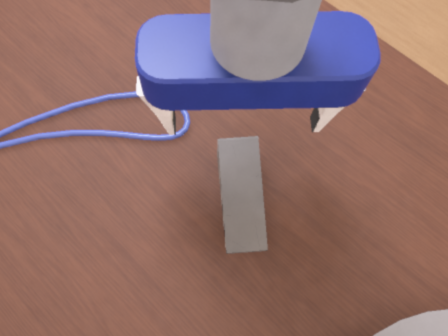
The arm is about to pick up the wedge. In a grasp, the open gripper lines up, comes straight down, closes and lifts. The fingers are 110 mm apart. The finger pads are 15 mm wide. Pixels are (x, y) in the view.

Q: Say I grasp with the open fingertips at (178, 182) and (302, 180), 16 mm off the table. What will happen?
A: It's held firmly, and lifts cleanly.
